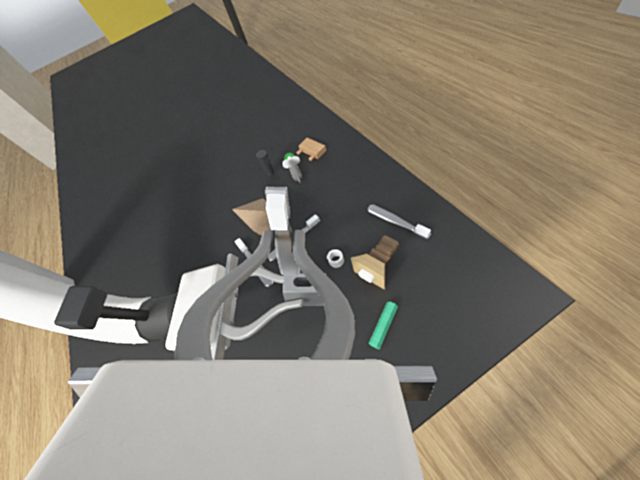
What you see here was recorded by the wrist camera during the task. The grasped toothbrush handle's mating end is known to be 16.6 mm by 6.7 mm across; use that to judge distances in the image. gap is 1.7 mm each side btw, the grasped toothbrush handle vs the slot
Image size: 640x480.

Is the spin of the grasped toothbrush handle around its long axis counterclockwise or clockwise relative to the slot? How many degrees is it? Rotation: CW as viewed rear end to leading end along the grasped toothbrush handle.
0 degrees
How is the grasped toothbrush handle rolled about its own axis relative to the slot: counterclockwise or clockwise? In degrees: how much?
0 degrees
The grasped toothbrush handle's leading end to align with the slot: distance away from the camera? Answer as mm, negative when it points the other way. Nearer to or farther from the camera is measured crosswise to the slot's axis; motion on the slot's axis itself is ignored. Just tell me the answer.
0.8
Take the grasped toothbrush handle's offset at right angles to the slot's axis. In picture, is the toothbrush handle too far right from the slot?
No
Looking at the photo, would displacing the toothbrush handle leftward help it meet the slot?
No
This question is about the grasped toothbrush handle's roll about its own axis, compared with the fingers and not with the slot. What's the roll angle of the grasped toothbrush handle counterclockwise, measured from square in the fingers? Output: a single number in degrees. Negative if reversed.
0
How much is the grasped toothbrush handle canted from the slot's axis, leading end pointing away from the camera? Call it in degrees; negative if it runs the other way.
0
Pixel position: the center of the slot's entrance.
(303,281)
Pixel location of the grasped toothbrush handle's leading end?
(290,273)
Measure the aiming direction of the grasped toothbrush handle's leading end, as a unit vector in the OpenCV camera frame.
[-0.02, 0.49, 0.87]
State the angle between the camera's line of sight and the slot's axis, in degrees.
21 degrees
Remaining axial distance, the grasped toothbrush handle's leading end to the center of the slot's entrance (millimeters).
Can't tell exactly from this far: probably 3 to 32 mm. A closer look would help.
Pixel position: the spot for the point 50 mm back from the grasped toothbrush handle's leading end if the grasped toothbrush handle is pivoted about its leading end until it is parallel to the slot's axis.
(286,246)
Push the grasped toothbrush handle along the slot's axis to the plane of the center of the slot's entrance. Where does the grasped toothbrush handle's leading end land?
(292,284)
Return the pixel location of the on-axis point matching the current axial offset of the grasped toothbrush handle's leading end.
(302,270)
